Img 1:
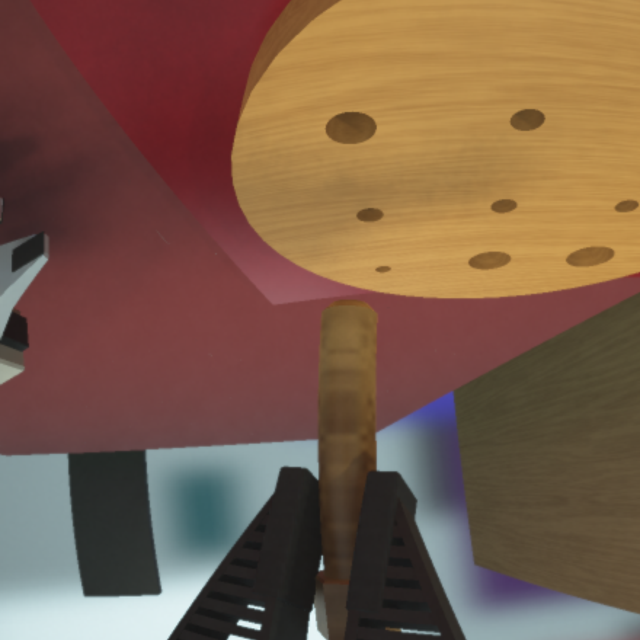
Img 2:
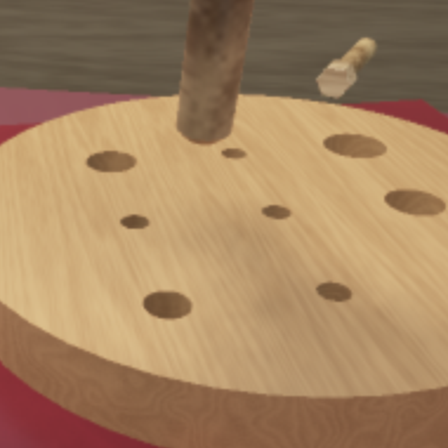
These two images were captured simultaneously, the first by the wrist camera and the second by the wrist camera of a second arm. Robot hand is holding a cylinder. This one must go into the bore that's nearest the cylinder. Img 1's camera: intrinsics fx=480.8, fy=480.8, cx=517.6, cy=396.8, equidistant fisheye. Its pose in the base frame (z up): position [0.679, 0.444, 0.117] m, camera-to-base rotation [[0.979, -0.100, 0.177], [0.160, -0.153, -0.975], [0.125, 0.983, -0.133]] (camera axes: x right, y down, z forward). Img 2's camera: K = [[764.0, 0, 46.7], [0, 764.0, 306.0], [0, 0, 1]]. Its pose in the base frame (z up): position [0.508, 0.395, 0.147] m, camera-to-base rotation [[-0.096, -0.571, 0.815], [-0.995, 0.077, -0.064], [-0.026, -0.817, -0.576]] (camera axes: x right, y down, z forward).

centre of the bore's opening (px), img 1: (351, 128)
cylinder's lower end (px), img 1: (349, 305)
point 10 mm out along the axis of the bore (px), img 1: (349, 159)
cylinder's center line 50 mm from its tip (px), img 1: (351, 545)
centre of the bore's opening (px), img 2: (167, 304)
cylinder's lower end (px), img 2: (202, 136)
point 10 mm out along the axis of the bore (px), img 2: (170, 271)
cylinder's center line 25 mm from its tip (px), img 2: (219, 21)
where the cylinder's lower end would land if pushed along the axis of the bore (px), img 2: (186, 304)
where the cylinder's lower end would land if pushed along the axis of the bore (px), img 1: (351, 140)
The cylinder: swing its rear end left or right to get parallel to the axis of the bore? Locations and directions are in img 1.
right
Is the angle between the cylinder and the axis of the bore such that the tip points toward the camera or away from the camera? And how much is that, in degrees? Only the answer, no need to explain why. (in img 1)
toward, 2°
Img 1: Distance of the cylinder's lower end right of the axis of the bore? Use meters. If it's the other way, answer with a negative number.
0.0002
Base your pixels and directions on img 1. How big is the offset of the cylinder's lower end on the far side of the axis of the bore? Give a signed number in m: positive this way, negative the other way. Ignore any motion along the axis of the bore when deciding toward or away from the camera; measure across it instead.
0.0047
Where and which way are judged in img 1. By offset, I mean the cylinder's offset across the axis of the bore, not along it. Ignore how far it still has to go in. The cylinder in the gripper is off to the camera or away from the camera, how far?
Away from the camera, 4.7 mm.
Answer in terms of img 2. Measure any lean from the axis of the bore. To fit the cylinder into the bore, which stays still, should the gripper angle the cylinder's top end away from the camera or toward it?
Angle the top end 4 degrees away from the camera.
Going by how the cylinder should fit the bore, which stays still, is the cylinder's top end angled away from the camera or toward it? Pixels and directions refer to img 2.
The top end is angled 4 degrees toward the camera.
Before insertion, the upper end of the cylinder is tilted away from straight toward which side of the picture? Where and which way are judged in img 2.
Right
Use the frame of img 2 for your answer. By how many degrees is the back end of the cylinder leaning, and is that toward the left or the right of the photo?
2°, toward the right.
